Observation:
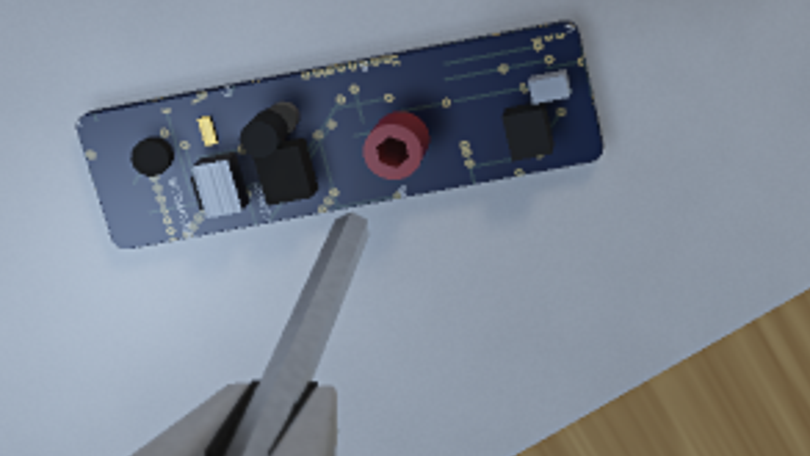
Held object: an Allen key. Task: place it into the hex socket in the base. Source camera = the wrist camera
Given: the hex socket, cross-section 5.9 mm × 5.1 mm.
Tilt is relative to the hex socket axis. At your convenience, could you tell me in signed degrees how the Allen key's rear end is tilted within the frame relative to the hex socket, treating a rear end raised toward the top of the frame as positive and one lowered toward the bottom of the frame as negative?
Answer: -3.4°
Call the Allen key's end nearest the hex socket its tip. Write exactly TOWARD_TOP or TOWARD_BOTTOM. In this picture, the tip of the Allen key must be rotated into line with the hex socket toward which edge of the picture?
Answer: TOWARD_BOTTOM
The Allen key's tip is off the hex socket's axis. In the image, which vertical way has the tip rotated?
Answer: Up
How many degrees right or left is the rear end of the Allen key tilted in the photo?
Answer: 2.7° right.
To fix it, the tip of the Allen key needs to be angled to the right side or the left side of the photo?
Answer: It needs to be angled to the right side.
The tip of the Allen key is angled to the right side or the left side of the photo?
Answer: It is angled to the left side.
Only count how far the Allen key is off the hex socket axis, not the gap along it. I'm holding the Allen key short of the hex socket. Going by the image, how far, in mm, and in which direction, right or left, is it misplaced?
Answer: 0.8 mm, right
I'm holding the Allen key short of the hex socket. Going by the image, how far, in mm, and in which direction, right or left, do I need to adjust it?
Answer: 0.8 mm, left
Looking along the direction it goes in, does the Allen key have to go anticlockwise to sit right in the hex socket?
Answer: Yes
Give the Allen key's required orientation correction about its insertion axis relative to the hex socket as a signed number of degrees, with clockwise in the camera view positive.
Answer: -12.7°
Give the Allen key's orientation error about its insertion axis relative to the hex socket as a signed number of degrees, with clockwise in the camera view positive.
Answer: 12.7°
